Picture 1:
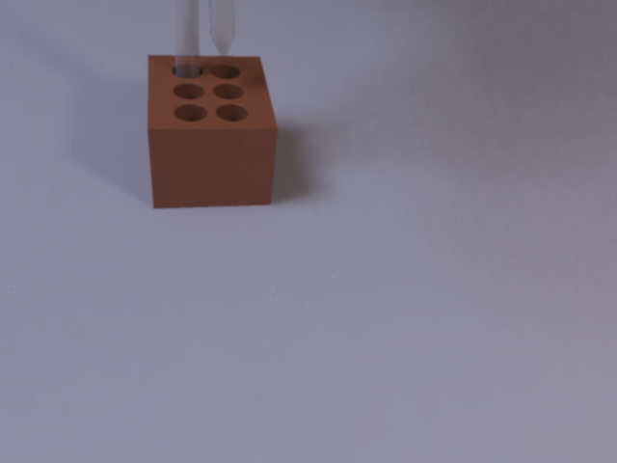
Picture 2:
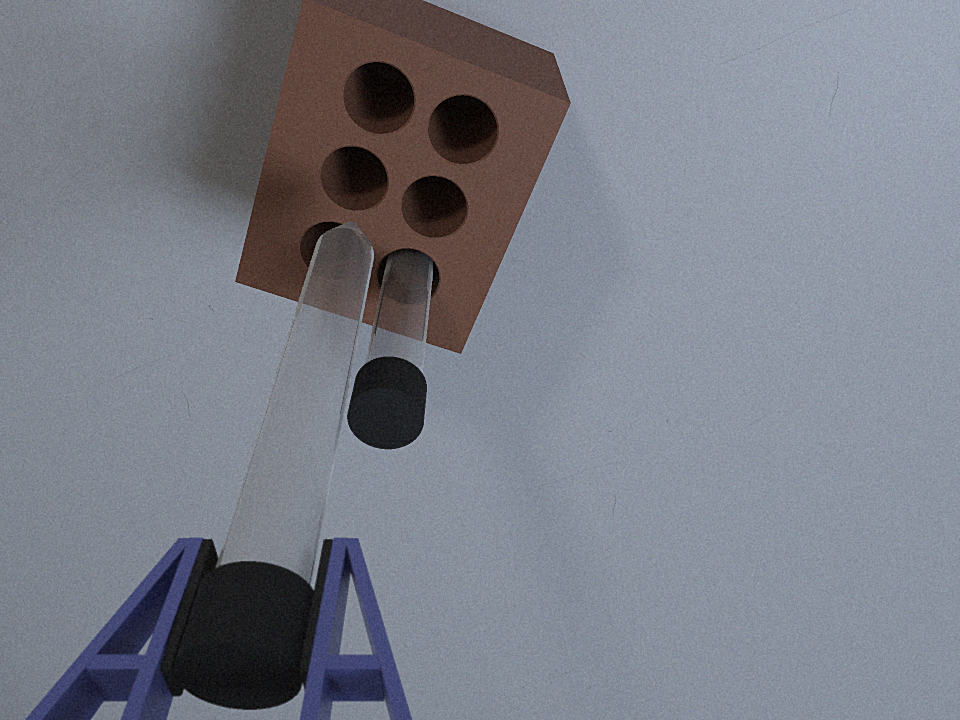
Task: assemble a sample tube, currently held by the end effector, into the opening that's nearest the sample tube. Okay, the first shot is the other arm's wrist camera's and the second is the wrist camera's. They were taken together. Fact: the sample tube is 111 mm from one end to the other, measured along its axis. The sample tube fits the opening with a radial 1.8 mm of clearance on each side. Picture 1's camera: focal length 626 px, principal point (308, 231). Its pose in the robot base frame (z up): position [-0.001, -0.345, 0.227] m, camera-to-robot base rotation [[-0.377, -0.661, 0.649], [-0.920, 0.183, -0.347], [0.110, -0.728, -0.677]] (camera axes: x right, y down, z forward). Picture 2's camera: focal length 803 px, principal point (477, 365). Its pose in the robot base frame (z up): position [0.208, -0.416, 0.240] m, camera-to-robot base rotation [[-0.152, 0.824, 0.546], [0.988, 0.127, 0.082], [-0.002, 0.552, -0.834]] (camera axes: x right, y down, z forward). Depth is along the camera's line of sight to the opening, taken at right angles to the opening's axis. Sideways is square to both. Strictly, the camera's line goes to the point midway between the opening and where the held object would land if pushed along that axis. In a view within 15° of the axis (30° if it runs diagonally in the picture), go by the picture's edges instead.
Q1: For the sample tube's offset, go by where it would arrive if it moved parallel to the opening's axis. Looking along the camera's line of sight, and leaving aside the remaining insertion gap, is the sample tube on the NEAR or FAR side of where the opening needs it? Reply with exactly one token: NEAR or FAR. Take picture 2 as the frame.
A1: FAR

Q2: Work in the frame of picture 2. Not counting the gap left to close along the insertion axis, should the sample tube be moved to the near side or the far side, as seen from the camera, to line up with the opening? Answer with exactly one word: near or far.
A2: near

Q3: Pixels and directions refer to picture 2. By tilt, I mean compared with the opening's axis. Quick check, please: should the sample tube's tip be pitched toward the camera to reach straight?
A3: No

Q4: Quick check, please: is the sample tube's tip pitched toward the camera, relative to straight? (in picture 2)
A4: Yes
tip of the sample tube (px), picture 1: (223, 55)
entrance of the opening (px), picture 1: (228, 90)
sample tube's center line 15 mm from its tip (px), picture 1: (222, 27)
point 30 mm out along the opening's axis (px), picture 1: (230, 38)
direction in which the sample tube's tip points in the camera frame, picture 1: [-0.06, 0.78, 0.62]
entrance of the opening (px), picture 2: (353, 179)
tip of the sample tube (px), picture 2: (351, 227)
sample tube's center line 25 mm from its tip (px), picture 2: (336, 287)
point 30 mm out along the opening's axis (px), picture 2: (335, 230)
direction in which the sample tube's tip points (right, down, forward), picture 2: [0.00, -0.62, 0.78]
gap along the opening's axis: 18 mm
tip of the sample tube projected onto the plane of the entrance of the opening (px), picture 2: (360, 197)
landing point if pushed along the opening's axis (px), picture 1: (222, 87)
